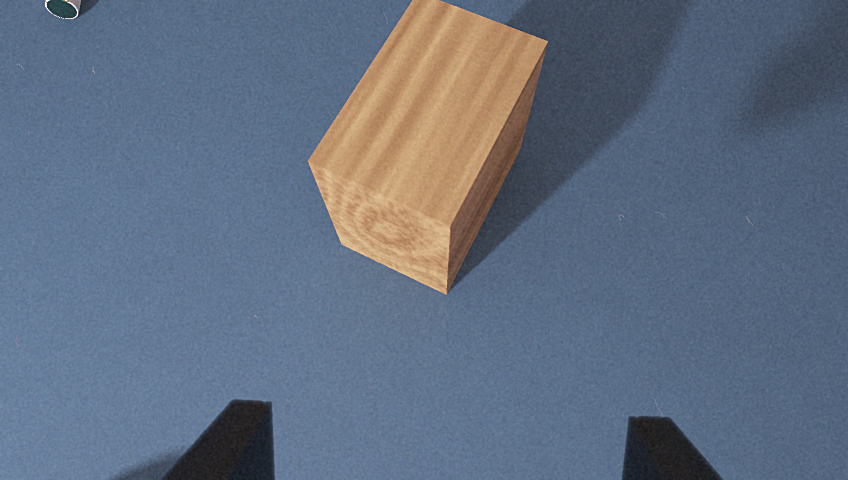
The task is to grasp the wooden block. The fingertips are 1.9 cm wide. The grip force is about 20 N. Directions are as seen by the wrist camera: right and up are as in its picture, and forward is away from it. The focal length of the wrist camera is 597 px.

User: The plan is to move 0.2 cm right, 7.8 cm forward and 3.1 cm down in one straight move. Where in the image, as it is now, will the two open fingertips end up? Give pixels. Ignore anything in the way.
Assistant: (344, 462) and (540, 471)

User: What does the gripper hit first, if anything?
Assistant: Nothing

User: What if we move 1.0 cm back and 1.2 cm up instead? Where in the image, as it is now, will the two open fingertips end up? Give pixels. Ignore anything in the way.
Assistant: (257, 394) and (645, 410)

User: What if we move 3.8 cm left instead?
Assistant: (46, 451) and (390, 466)

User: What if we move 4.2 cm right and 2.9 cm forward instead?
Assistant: (499, 404) and (772, 415)

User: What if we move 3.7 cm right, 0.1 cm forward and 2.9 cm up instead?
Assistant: (493, 279) and (841, 291)

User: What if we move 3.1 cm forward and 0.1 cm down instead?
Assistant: (309, 406) and (574, 417)

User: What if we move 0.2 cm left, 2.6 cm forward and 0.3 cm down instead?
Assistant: (297, 423) and (573, 435)

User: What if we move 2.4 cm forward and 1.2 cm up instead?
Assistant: (303, 353) and (583, 363)
